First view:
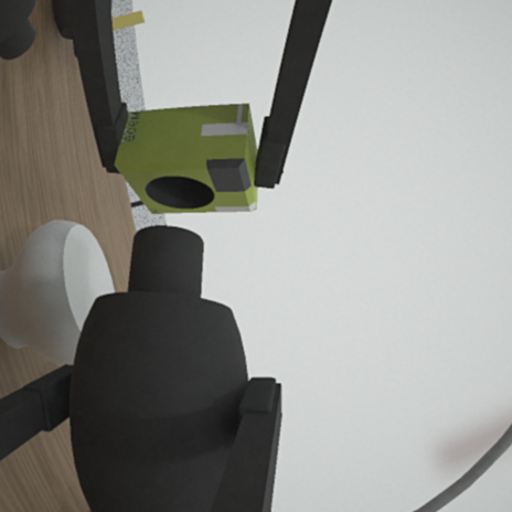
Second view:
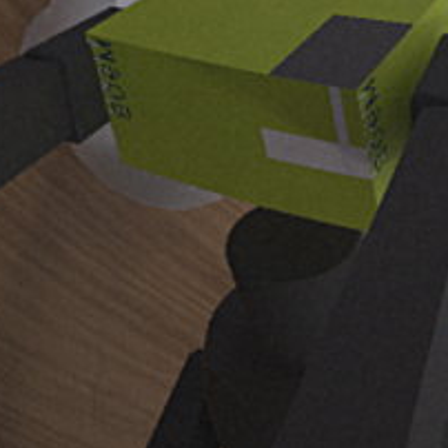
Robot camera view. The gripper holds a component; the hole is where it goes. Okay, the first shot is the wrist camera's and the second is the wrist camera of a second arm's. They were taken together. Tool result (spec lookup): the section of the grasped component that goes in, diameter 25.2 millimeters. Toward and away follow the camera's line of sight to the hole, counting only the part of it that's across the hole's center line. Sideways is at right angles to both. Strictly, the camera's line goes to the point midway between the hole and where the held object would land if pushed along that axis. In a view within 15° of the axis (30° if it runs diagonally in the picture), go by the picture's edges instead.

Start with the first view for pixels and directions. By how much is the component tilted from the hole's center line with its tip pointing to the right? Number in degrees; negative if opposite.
-1
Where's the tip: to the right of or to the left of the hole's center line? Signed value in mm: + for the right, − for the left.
-1.8
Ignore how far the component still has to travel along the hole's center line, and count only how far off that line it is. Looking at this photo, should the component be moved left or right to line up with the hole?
It should be moved right.
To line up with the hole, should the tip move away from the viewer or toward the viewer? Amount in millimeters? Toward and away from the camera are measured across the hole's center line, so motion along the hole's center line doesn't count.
2.6 mm away
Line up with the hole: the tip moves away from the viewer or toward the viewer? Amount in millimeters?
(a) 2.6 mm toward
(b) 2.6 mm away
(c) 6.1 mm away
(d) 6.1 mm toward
b
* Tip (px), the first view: (169, 238)
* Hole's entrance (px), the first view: (179, 193)
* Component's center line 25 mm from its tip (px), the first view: (163, 309)
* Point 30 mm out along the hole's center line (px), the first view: (170, 271)
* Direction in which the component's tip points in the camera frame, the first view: [-0.02, -0.94, 0.34]
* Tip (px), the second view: (292, 236)
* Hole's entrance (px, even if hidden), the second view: (283, 140)
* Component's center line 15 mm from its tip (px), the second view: (310, 295)
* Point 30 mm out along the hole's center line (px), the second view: (315, 269)
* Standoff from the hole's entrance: 19.3 mm
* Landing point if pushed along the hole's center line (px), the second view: (270, 149)
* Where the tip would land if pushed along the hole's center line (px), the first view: (175, 189)
